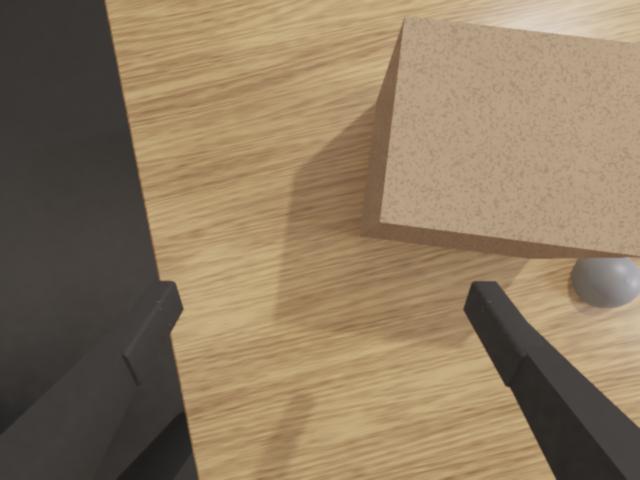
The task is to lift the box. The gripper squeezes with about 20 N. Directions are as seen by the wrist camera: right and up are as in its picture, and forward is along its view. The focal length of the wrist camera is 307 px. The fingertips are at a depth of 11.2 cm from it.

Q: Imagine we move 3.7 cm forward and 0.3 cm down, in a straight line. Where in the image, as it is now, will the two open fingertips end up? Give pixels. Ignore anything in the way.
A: (216, 287) and (430, 287)

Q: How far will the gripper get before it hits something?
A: All the way
